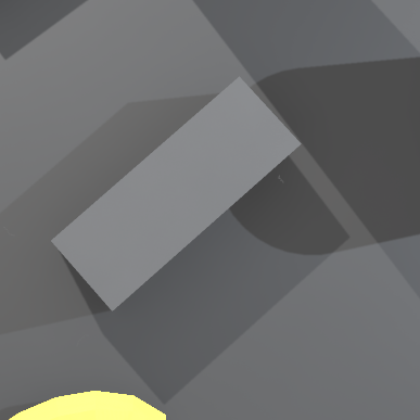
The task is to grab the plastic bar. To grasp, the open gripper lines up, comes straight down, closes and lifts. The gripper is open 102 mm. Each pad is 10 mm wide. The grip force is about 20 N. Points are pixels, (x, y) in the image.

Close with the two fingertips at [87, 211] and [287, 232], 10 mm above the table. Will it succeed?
No.
